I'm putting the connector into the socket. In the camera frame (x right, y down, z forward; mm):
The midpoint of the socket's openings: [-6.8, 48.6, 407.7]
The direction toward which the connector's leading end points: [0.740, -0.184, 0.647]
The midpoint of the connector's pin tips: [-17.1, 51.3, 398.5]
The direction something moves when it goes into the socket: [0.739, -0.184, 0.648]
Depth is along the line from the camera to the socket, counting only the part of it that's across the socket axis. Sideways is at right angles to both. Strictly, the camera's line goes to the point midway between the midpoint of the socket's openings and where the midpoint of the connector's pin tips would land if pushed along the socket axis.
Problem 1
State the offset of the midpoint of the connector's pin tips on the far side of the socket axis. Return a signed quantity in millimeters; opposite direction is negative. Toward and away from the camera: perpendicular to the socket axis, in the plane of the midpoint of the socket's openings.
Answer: -0.1
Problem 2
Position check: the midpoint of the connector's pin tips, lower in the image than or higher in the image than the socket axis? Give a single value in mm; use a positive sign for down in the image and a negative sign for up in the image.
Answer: +0.1
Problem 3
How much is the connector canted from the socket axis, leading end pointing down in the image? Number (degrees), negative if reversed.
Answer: 0
